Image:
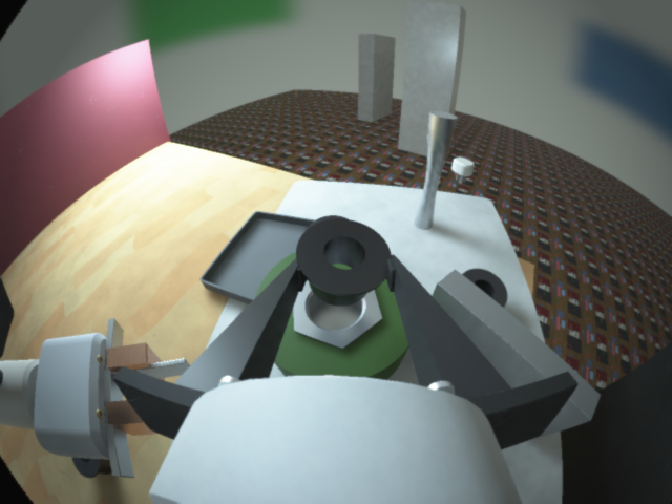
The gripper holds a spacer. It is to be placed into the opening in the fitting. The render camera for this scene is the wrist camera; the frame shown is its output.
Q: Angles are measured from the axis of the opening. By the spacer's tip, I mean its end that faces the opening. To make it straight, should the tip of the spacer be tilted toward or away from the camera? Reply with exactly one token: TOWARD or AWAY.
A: TOWARD

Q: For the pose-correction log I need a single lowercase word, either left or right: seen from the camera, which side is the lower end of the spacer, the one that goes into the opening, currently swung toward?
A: left

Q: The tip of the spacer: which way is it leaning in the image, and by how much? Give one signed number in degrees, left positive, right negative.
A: 8°

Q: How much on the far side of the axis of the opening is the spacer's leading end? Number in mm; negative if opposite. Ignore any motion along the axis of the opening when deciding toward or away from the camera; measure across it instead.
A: -1.8

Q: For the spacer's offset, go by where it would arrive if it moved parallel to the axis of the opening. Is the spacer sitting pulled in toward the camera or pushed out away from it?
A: Pulled in toward the camera, 1.8 mm.

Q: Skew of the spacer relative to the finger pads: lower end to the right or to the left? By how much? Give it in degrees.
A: 9° left

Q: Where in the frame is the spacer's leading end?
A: (339, 278)

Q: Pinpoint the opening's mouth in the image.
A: (335, 303)

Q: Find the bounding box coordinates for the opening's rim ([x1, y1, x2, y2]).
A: [307, 282, 362, 328]

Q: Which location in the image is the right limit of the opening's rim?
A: (362, 301)

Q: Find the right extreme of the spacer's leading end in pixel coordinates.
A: (370, 278)

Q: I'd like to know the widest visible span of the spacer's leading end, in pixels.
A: 63

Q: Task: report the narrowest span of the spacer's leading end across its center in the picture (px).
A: 51

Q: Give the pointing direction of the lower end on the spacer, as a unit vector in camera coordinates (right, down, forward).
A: [-0.15, 0.65, 0.75]

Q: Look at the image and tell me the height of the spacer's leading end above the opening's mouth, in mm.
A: 30.3

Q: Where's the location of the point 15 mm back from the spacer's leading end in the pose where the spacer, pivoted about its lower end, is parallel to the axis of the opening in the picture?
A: (338, 261)

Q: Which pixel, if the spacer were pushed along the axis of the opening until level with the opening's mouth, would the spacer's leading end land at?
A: (341, 305)
